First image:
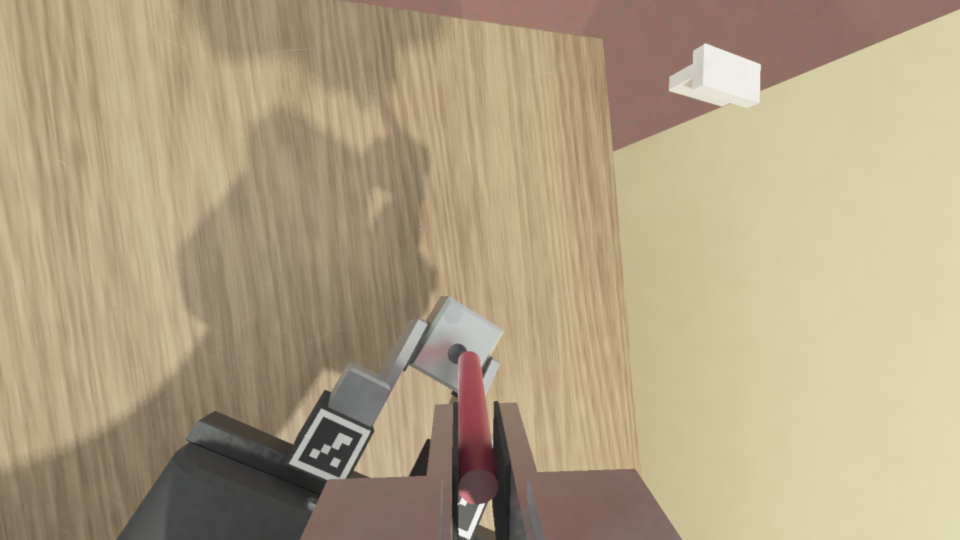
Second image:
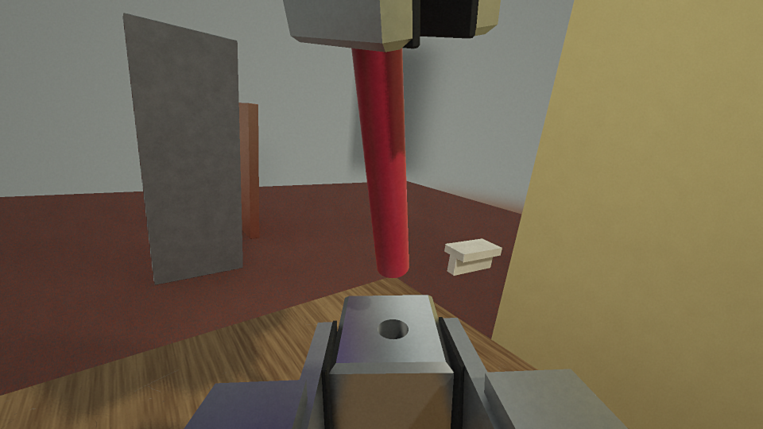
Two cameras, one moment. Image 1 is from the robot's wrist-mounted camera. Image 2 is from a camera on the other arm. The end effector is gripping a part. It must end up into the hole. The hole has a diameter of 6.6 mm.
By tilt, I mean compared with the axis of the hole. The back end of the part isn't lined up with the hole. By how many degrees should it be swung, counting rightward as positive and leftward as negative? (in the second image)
+3°
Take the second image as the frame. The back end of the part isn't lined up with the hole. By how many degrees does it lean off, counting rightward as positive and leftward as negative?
-3°
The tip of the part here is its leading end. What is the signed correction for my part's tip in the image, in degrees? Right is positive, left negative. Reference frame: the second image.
-3°
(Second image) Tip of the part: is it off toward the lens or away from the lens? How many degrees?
Away from the lens, 19°
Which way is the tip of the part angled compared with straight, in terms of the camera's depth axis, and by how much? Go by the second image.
Away from the camera, 19°
